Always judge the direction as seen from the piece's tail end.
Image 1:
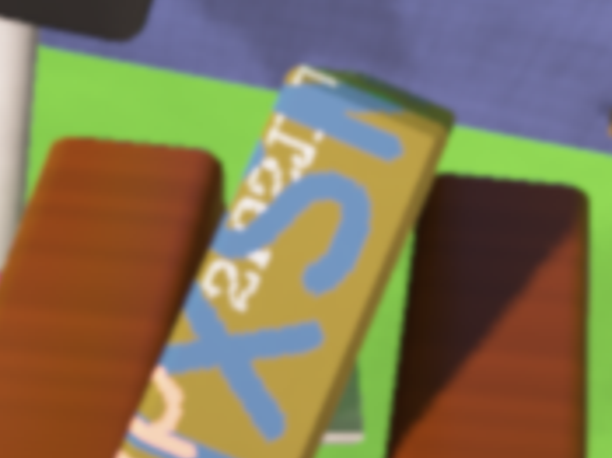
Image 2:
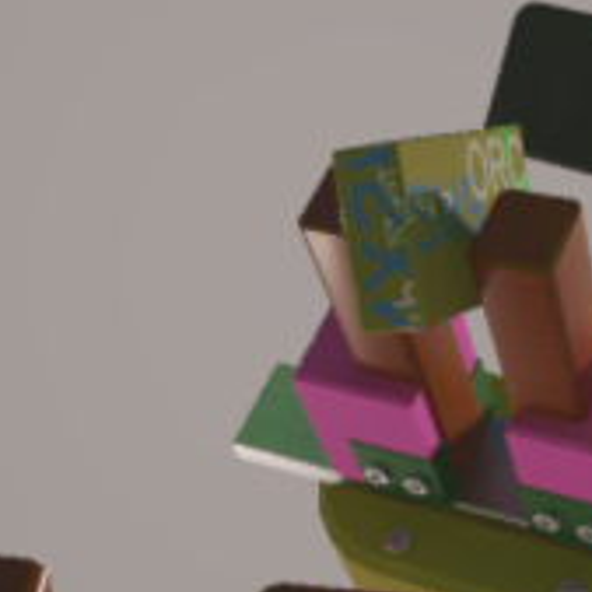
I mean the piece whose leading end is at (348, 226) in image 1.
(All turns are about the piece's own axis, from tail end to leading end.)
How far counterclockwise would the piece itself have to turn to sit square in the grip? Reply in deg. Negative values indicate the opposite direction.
17
